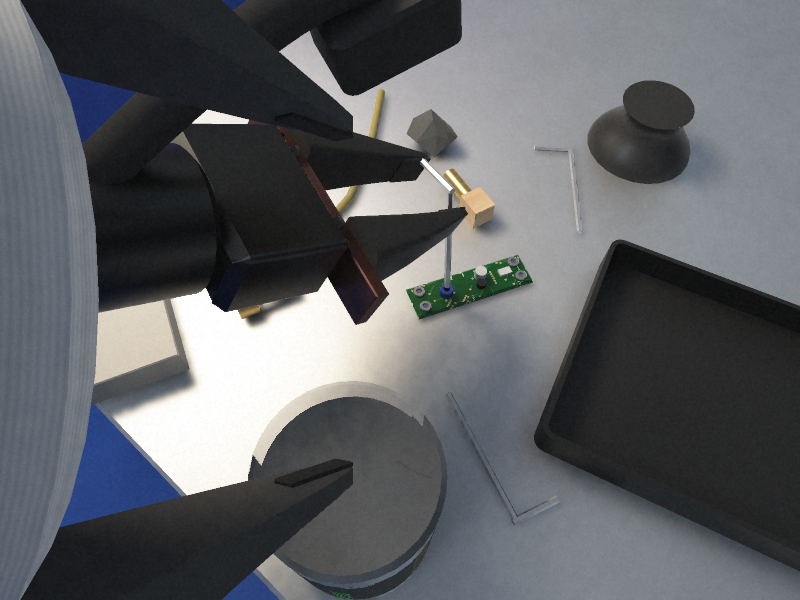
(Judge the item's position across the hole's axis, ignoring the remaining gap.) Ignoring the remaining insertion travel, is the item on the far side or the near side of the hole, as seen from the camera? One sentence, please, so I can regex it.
It is on the near side.
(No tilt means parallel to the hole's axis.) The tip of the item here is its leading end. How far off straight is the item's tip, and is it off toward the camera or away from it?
8.2°, toward the camera
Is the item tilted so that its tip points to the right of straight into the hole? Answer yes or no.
yes
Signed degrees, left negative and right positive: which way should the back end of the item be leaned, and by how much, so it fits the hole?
+4.5°
